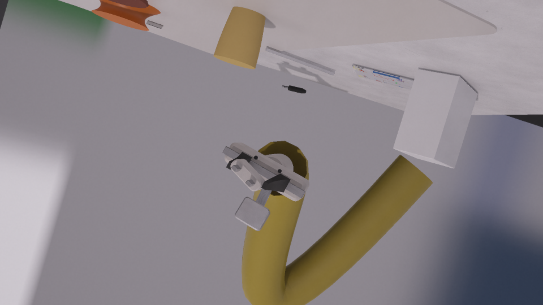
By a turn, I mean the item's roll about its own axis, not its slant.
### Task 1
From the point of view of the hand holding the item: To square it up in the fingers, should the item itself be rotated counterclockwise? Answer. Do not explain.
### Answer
no

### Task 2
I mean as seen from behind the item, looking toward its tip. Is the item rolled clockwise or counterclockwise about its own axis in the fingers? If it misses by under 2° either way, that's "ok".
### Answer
counterclockwise

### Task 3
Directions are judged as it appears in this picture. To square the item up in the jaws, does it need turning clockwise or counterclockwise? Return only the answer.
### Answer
counterclockwise

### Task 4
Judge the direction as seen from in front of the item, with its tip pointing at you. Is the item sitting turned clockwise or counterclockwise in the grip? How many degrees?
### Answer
17° clockwise
